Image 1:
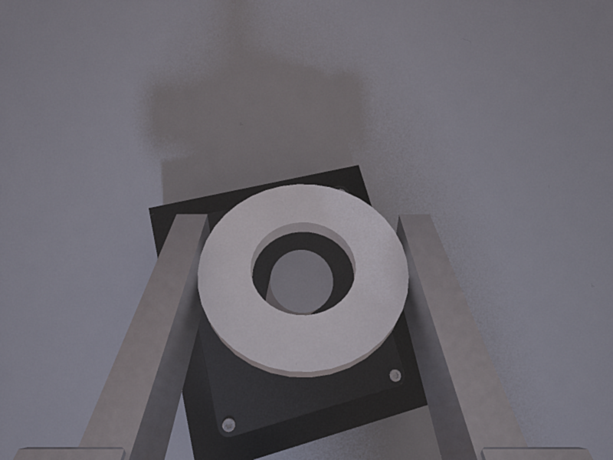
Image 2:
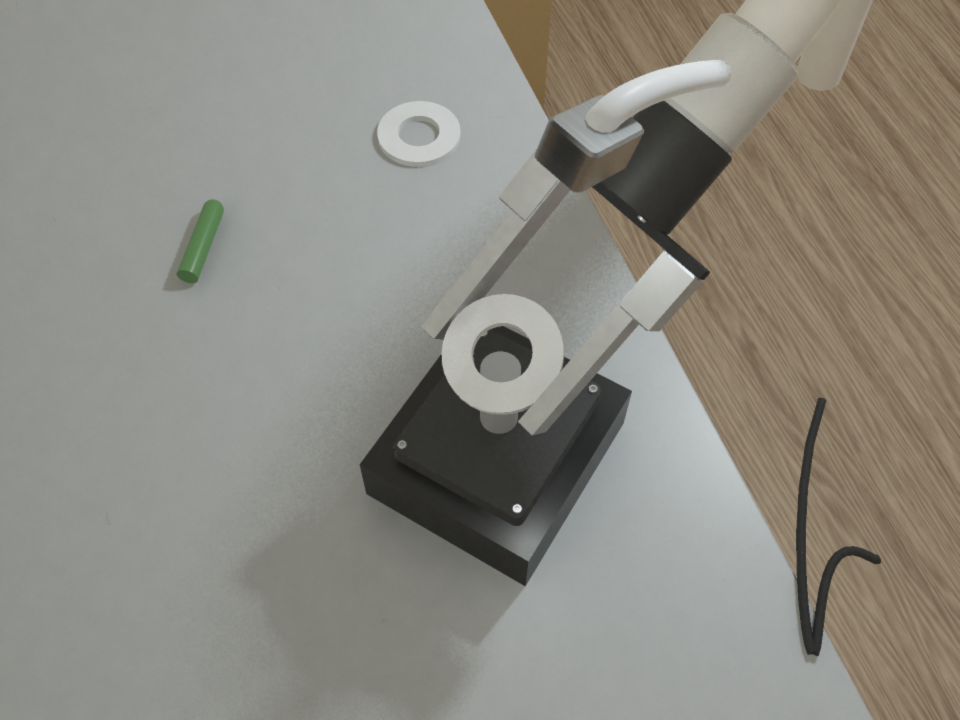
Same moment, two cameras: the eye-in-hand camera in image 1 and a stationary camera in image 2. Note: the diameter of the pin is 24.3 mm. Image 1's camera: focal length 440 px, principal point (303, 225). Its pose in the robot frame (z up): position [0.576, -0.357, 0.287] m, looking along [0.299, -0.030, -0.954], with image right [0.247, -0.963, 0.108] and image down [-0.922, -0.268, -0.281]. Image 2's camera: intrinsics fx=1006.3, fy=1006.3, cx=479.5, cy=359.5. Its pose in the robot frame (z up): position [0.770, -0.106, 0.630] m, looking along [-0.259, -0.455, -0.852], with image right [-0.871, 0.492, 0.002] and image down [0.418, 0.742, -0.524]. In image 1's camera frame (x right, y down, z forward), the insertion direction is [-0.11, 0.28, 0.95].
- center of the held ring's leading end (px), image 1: (303, 274)
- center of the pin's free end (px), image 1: (301, 280)
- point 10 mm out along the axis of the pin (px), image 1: (304, 276)
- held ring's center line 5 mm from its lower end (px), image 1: (303, 267)
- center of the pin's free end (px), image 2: (500, 368)
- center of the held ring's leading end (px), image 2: (503, 355)
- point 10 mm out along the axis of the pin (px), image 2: (501, 360)
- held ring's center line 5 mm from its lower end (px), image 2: (502, 352)
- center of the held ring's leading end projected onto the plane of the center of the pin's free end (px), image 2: (502, 369)
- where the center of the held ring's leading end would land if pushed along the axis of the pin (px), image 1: (298, 281)
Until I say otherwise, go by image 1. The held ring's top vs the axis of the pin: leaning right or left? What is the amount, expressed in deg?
6° left
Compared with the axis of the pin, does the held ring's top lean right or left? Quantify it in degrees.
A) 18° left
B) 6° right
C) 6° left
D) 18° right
C
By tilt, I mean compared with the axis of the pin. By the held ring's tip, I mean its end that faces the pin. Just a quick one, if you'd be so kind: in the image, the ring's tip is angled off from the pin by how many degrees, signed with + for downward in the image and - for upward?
+18°
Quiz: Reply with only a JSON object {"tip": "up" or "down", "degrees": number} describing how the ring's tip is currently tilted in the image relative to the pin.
{"tip": "down", "degrees": 18}
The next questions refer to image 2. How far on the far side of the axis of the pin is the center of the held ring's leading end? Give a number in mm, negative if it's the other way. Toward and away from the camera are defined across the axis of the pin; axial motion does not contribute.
-0.6
